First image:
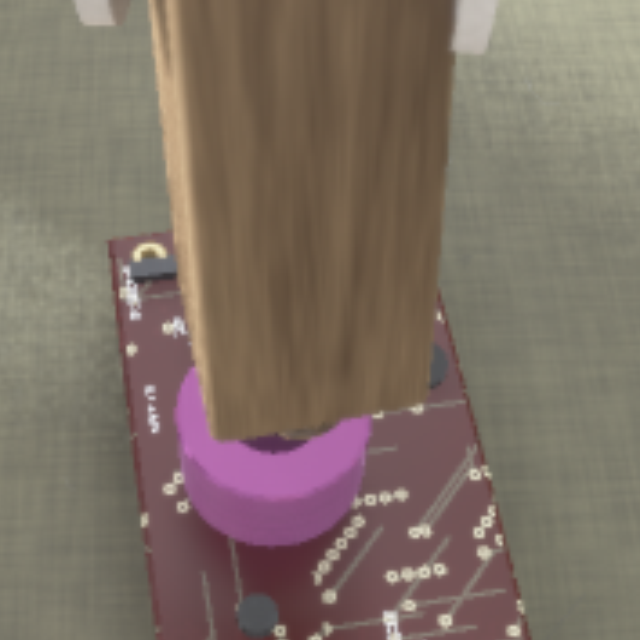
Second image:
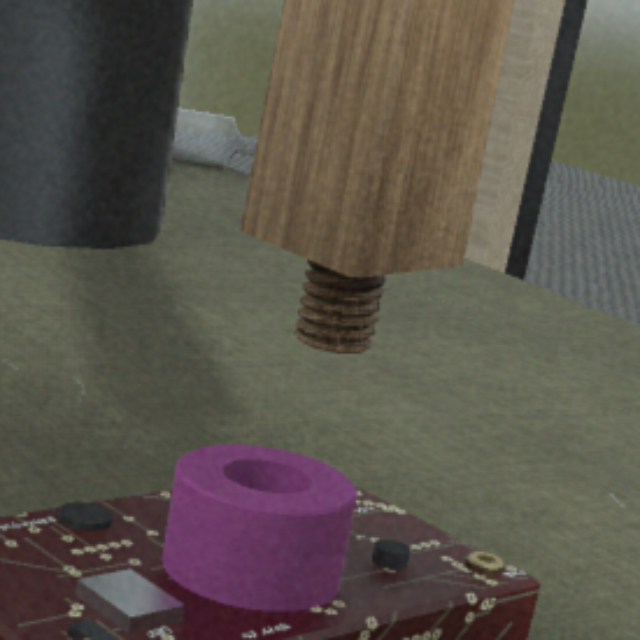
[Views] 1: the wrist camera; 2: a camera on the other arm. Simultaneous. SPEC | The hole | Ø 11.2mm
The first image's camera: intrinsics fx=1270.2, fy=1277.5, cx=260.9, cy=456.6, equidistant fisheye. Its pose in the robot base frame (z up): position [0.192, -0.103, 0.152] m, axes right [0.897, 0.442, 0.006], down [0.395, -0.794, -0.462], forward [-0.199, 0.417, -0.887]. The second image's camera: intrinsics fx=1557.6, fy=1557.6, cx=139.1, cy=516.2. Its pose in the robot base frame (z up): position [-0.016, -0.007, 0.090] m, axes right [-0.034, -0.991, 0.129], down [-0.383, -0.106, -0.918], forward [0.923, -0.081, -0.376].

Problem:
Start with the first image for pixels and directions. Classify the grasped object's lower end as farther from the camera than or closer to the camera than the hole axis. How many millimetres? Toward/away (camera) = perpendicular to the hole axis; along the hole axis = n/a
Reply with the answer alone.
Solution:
closer, 7.9 mm
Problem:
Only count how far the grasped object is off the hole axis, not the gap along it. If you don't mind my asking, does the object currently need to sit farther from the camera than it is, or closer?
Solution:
farther
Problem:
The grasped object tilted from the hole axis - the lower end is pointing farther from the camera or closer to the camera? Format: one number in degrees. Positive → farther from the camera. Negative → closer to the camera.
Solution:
-1
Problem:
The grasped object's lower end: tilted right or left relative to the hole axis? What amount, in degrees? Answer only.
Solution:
right, 2°
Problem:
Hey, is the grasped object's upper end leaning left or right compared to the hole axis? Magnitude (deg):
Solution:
left, 2°
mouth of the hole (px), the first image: (273, 410)
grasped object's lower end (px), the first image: (300, 399)
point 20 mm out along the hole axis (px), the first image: (276, 312)
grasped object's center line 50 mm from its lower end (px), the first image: (292, 22)
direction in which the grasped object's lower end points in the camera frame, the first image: [0.04, 0.48, 0.88]
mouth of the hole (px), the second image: (267, 476)
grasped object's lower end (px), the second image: (332, 341)
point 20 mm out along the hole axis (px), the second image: (294, 319)
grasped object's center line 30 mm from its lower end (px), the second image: (380, 94)
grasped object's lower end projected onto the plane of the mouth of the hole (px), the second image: (310, 465)
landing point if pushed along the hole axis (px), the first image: (295, 473)
